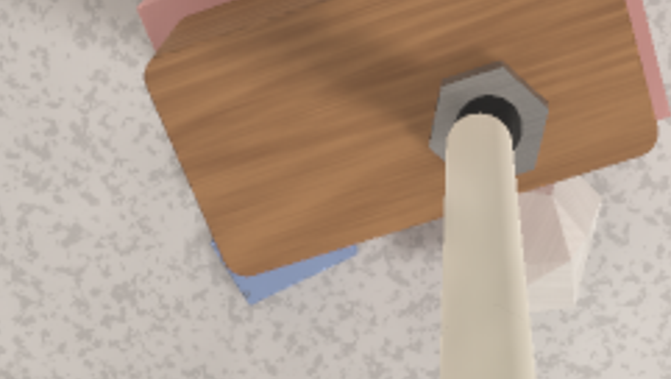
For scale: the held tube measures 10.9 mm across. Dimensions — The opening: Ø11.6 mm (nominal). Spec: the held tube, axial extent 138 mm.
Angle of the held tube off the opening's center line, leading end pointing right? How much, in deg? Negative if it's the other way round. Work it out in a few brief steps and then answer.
Leading end at (479, 146)
50 mm back along its center line: (483, 265)
If it were straight, that would be at (483, 265)
The difference has a component of 0.0 px left
At about 7.5 px/mm, that's 0.0 / 7.5 = 0.0 mm
Its rear end leans asin(0.0 / 50) = 0° that way
Answer: 0
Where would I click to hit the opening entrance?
(488, 128)
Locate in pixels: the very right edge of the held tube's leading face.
(512, 144)
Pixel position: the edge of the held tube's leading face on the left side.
(446, 147)
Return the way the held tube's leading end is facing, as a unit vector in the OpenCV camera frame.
[0.00, -0.51, 0.86]
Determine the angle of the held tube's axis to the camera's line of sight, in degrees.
18°
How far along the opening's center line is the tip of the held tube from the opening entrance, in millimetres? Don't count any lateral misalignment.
8.3 mm
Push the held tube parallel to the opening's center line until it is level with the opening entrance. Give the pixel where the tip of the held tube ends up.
(478, 130)
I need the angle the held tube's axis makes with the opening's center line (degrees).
0°
